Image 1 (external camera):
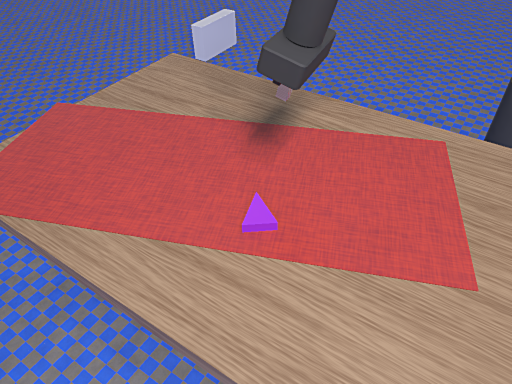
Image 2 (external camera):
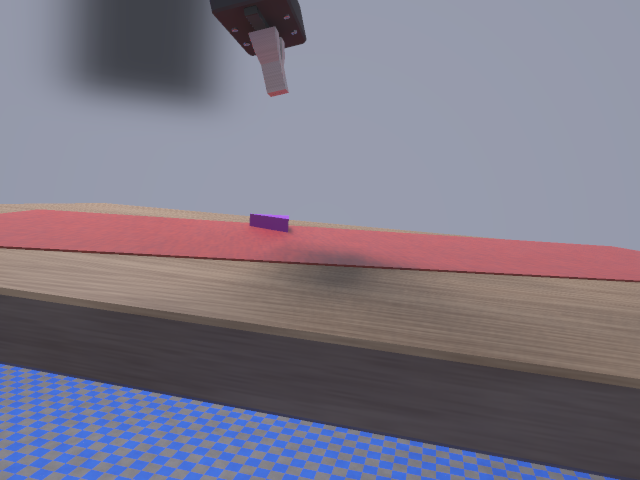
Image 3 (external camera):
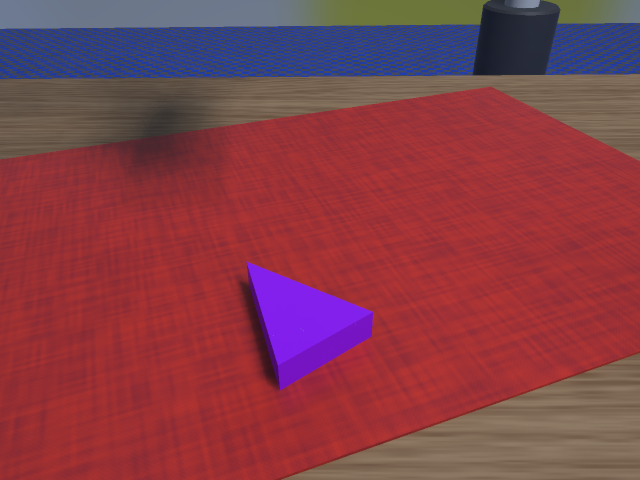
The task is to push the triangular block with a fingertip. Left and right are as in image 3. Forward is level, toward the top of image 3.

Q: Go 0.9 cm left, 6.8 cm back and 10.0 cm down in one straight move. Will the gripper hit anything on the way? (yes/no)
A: no
